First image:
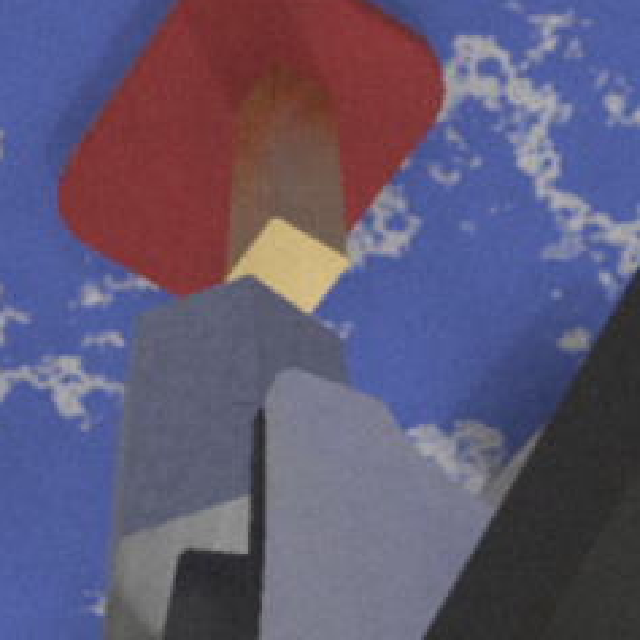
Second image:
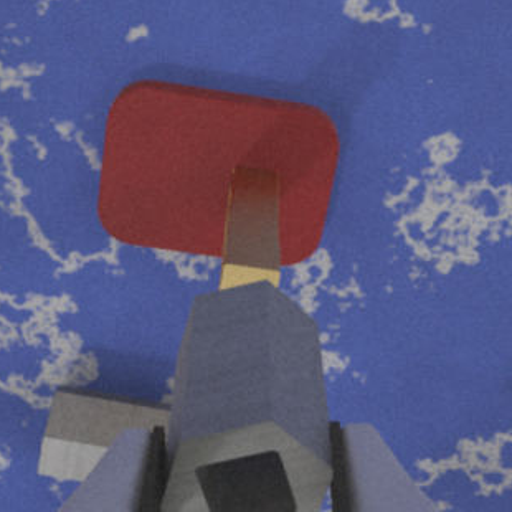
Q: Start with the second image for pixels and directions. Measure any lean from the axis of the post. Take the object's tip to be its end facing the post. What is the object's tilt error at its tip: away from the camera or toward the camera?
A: The tip is off by 2.4° toward the camera.
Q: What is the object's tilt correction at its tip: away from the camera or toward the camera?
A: The tip needs 2.4° away from the camera.
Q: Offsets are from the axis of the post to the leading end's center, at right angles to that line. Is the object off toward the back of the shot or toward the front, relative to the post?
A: Toward the front
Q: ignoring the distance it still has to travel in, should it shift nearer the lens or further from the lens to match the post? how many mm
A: further from the lens, 5.9 mm
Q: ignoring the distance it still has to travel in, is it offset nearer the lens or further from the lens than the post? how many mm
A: nearer the lens, 5.9 mm
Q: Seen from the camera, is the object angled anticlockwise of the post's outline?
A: Yes
